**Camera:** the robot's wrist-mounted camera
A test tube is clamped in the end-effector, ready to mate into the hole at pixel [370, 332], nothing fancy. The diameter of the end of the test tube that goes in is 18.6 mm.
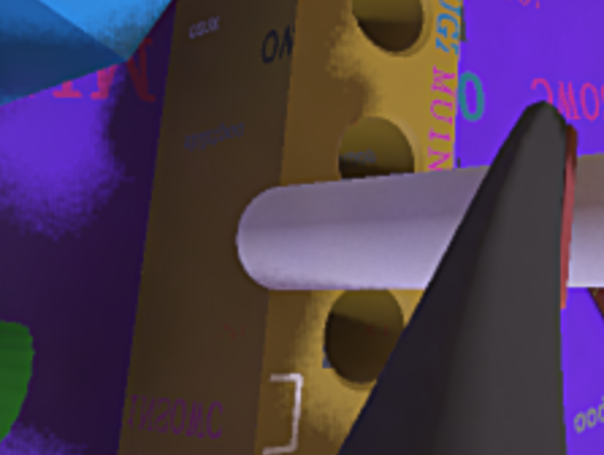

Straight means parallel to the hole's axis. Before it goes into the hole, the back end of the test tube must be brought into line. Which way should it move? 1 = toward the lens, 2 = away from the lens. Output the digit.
1
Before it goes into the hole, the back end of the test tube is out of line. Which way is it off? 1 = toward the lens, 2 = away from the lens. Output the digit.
2
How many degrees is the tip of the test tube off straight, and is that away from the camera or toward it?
2°, toward the camera
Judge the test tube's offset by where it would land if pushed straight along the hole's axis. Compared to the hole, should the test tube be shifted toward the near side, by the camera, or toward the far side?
Toward the far side, 25.5 mm.
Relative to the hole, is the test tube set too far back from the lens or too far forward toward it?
Too far forward toward the lens, 25.5 mm.
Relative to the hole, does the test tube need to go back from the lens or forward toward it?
Back from the lens, 25.5 mm.
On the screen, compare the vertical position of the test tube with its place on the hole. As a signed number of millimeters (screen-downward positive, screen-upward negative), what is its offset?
-19.0 mm
